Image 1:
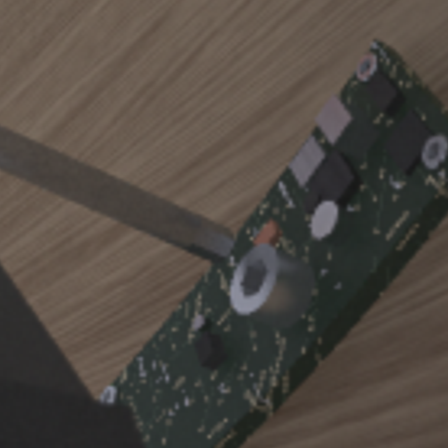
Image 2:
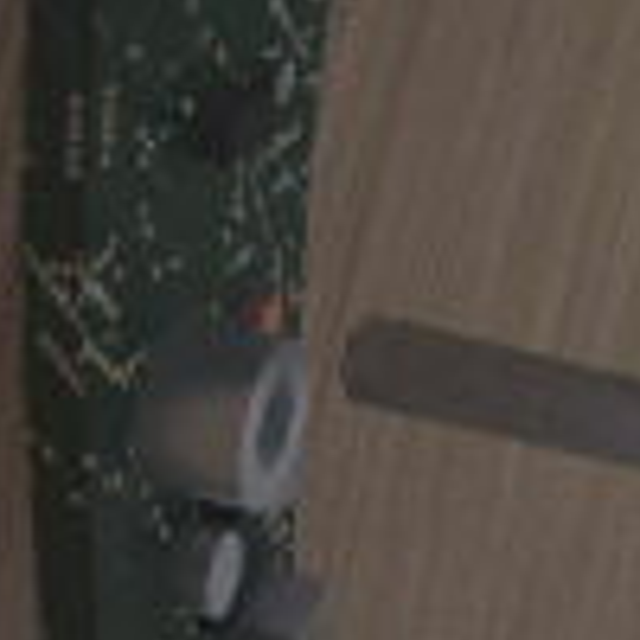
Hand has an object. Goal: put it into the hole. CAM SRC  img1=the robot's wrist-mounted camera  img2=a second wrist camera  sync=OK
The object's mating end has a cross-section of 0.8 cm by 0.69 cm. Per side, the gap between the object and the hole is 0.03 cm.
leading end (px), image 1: (224, 247)
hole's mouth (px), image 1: (253, 278)
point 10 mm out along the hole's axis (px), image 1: (217, 262)
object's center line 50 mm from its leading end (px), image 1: (26, 159)
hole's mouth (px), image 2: (275, 424)
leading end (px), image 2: (354, 356)
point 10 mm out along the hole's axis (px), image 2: (378, 449)
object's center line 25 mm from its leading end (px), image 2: (611, 417)
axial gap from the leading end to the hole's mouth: 3.0 mm
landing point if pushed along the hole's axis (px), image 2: (325, 349)
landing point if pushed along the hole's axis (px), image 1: (235, 251)
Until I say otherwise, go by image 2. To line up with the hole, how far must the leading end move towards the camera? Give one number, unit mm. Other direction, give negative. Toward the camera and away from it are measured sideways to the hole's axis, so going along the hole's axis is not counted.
8.3
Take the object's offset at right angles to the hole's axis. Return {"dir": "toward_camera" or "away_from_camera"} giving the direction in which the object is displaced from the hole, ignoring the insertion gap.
{"dir": "away_from_camera"}
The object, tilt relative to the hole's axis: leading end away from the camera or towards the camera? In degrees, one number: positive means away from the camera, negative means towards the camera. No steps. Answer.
0
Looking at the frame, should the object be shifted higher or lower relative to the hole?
Lower
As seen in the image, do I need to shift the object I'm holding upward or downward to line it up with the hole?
downward
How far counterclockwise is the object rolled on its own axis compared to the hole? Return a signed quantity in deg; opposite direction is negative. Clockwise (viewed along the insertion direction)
-1
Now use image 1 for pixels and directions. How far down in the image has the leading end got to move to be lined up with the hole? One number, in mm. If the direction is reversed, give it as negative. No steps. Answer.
3.4
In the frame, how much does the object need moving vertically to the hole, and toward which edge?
3.4 mm, toward the bottom edge
